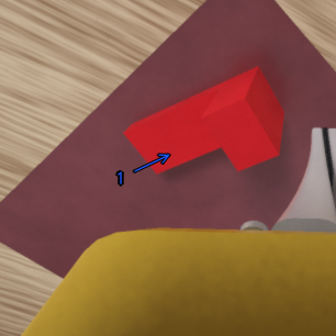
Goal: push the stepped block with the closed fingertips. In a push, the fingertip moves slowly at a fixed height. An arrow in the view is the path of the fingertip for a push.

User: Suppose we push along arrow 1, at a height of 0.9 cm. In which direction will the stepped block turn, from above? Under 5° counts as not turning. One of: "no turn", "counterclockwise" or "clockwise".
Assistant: no turn
